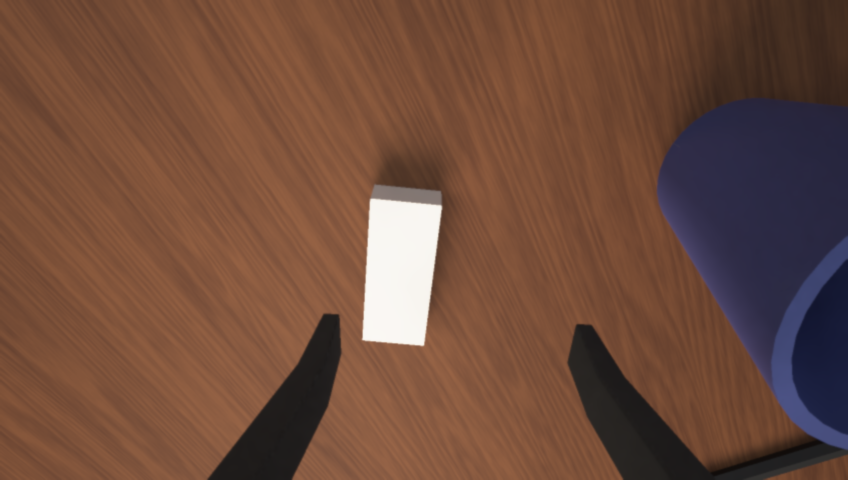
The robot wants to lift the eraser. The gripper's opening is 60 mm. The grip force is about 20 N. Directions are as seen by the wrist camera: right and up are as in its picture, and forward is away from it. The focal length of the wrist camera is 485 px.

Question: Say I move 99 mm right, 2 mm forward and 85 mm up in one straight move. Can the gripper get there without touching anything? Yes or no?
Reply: No

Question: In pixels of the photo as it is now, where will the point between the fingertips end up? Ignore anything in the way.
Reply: (829, 14)

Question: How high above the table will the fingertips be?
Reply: 4 mm
